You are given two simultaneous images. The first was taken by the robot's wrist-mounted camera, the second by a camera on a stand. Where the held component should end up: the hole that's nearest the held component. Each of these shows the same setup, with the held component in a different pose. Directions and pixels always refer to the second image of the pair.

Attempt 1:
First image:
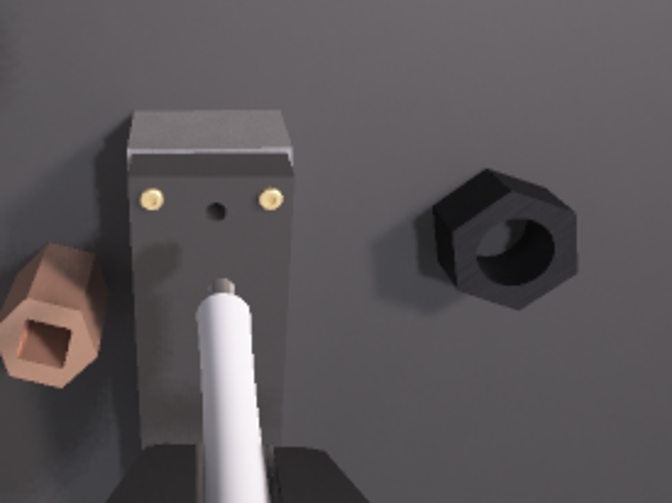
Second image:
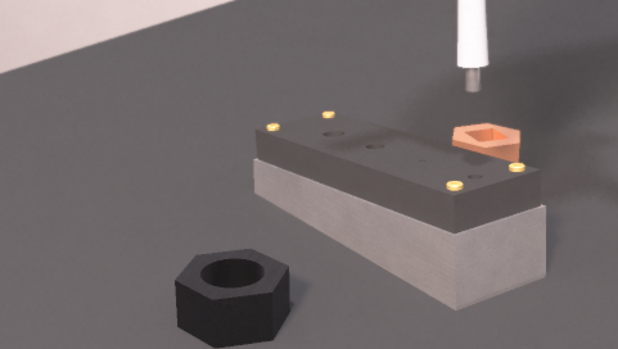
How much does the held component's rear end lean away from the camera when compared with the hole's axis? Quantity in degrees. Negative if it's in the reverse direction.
0

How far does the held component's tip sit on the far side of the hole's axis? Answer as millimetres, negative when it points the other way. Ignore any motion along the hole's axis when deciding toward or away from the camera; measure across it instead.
0.0

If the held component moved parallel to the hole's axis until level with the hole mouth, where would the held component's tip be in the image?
x=475, y=176

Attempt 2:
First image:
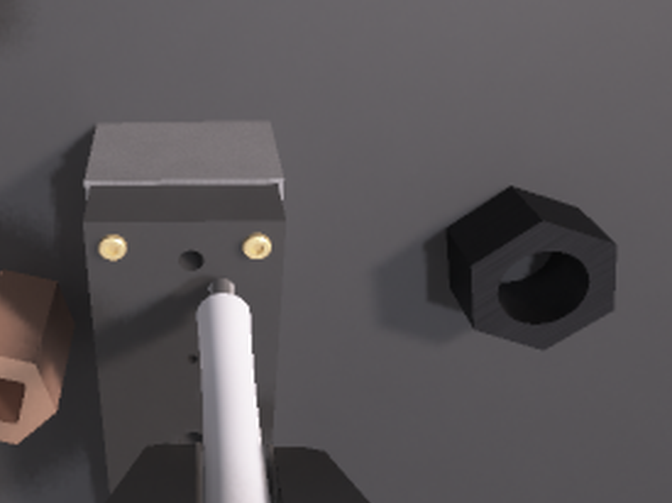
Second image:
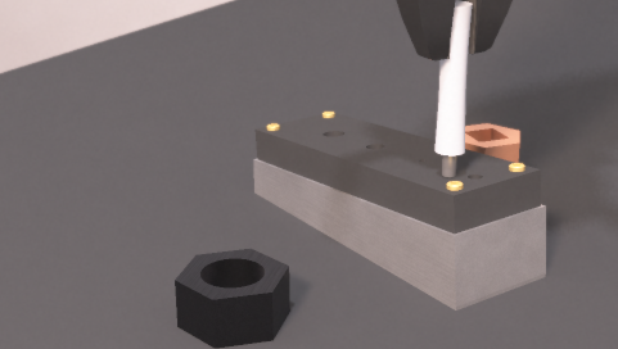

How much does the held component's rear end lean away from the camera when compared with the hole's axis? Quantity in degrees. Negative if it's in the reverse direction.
-3

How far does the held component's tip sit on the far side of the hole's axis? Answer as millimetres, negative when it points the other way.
0.6

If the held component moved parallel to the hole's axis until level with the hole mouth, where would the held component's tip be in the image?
x=448, y=176

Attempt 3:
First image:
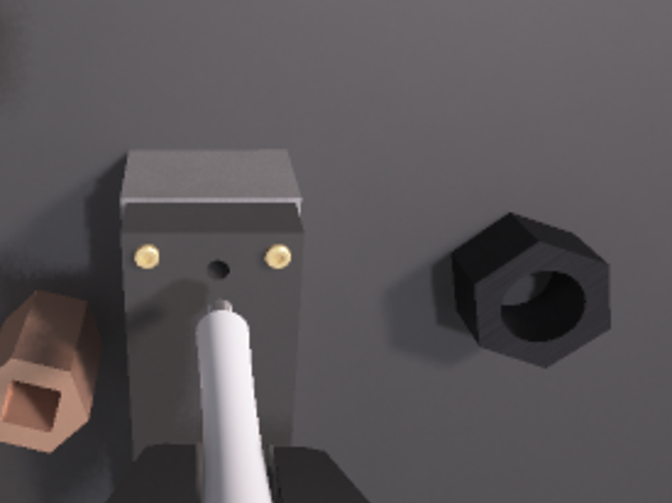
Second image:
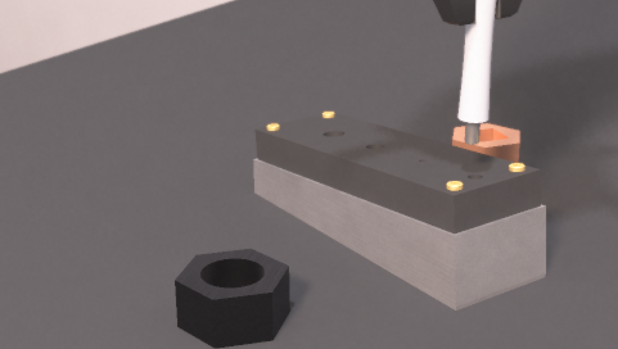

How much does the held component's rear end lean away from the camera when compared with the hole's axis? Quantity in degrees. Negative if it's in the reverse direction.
-5

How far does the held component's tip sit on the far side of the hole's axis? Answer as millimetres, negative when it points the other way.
0.9

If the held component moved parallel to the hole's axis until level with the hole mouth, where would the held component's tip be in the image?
x=472, y=176

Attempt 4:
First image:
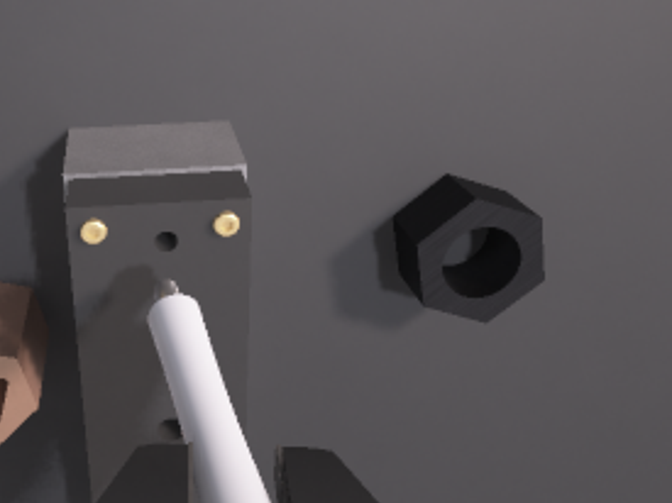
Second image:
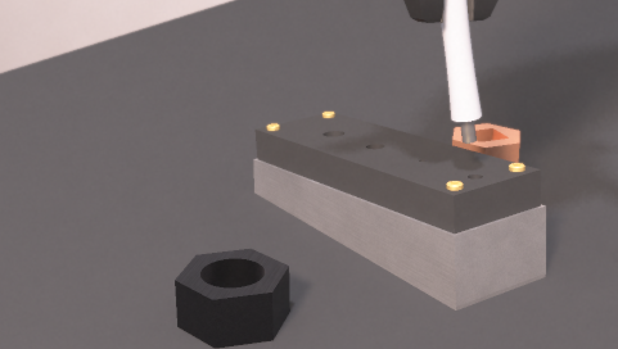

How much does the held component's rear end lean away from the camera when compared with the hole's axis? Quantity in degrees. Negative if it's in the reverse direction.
-5

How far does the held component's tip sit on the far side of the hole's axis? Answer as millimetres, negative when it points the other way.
3.4

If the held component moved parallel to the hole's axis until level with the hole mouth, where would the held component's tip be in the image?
x=470, y=173
